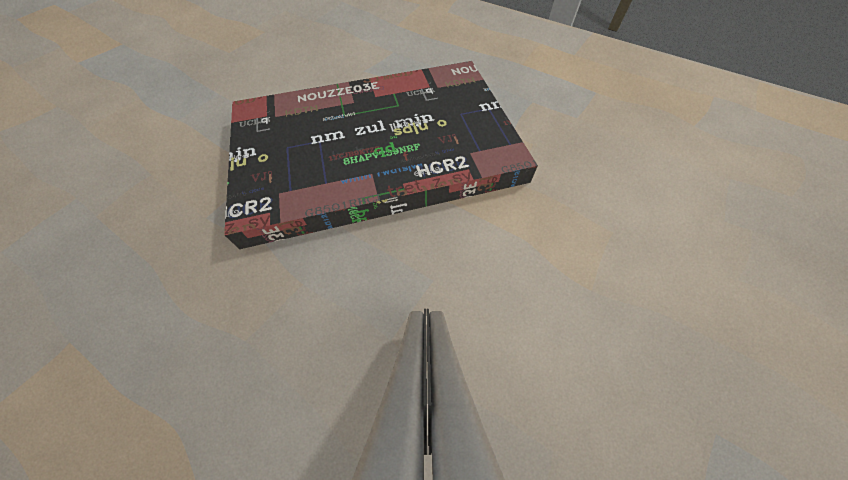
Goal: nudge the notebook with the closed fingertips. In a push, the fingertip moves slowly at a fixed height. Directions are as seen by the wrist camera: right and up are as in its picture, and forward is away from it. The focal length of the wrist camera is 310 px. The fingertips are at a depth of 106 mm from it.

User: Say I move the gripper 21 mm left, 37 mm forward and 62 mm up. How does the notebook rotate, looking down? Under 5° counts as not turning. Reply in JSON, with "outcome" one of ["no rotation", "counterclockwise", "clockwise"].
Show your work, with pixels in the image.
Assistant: The push goes from (426, 325) to (381, 168).
In the image, it goes mostly up.
The center of mass is at (374, 140).
The push's line passes through the center of mass.
Pushing up, through the center of mass, slides it with almost no turn.
Answer: {"outcome": "no rotation"}
